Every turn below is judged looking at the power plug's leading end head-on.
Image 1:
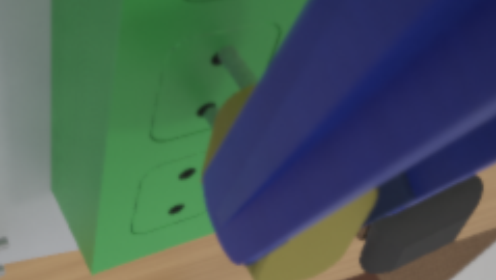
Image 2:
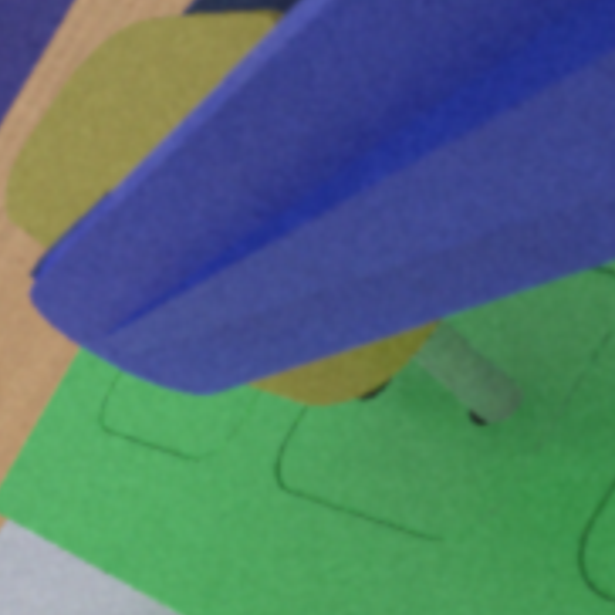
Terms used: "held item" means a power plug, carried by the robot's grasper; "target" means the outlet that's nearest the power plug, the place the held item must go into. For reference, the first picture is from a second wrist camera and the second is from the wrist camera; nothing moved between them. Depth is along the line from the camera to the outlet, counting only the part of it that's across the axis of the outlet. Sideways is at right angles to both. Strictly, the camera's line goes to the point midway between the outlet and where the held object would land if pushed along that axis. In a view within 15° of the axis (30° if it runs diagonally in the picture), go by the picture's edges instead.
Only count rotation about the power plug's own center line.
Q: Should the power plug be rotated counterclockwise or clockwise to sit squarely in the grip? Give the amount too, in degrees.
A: Clockwise, 9°
